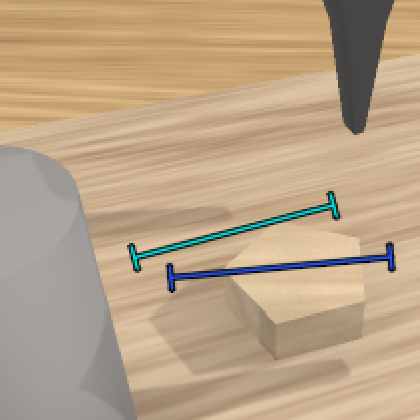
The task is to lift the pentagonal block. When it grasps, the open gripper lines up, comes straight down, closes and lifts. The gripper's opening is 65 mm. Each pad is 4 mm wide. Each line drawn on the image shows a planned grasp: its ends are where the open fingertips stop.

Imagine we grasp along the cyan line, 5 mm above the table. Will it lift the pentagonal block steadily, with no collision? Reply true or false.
false
